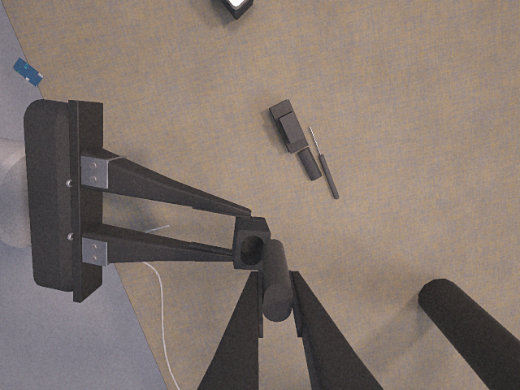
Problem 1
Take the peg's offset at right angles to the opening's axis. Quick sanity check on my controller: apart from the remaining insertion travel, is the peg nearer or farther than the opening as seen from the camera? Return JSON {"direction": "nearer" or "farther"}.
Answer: {"direction": "nearer"}
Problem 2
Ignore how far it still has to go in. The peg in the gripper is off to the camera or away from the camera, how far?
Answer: To the camera, 3.3 mm.
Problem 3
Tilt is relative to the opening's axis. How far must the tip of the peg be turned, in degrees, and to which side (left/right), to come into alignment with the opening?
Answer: 6 degrees, left
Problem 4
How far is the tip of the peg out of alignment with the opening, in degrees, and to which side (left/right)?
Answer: 6 degrees, right
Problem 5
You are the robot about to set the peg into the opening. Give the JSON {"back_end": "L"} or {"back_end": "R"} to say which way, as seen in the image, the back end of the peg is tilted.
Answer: {"back_end": "L"}
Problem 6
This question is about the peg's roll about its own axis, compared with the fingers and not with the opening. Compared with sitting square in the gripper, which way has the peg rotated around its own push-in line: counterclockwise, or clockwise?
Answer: It has rotated clockwise, by 6 degrees.
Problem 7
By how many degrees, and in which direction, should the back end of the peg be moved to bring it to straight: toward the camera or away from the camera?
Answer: 3°, away from the camera
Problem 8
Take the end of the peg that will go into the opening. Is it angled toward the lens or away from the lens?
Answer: Away from the lens
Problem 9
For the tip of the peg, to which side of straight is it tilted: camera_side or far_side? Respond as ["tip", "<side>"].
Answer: ["tip", "far_side"]
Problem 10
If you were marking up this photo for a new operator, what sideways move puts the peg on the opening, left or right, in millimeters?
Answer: Left, 9.5 mm
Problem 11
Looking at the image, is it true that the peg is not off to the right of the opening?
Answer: No
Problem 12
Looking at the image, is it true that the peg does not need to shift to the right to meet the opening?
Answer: Yes
